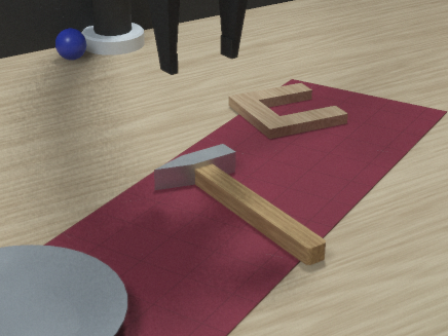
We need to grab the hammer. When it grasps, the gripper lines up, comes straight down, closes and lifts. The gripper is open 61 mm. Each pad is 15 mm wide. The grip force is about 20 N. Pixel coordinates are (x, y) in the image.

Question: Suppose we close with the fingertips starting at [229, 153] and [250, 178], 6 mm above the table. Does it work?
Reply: No
